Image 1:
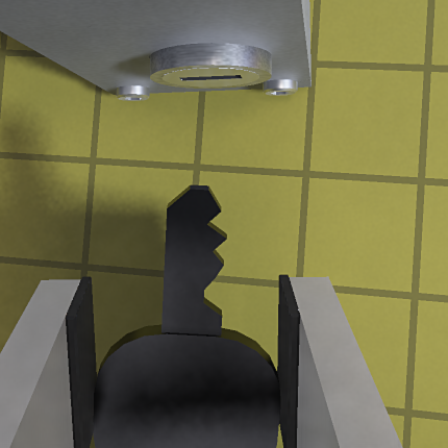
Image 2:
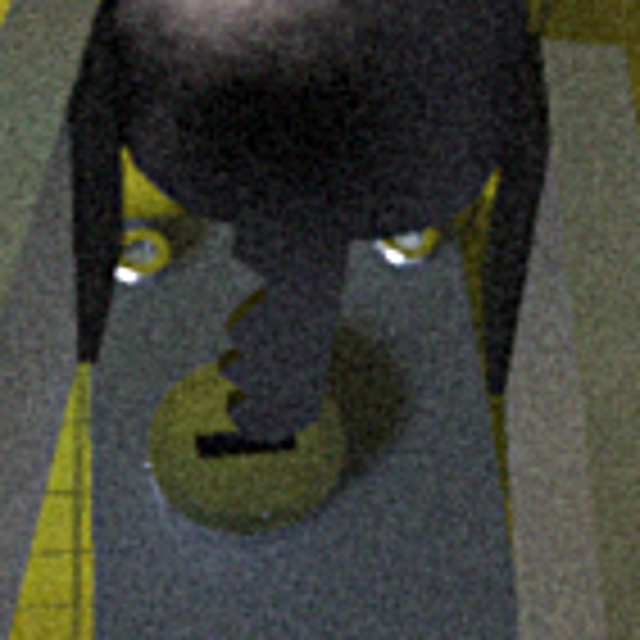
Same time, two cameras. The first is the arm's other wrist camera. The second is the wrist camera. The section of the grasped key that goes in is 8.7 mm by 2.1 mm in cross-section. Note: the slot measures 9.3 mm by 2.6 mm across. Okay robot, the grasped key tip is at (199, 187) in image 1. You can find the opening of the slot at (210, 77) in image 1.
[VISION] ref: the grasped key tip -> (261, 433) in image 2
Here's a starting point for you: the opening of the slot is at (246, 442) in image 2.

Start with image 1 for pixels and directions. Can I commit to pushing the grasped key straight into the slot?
No. Swing the grasped key's tail end 4° to the right and 19° nearer to the camera, pivoting on its tip. Roll it 10° anticlockwise, as seen from its tail end. Move the grasped key 1.8 mm to the right and 7.3 mm further from the camera. Then guide it straight in.
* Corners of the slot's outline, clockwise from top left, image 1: (178, 77), (240, 74), (242, 78), (182, 80)
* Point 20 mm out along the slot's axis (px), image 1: (212, 210)
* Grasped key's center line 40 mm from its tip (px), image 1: (185, 435)
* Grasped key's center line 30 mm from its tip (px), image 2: (307, 134)
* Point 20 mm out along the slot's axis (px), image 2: (248, 335)
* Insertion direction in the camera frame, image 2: [-0.09, 0.57, 0.82]
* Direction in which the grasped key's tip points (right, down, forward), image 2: [-0.17, 0.80, 0.58]
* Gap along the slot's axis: 16.9 mm
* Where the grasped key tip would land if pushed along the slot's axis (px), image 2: (258, 516)
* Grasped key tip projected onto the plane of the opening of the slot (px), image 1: (198, 67)
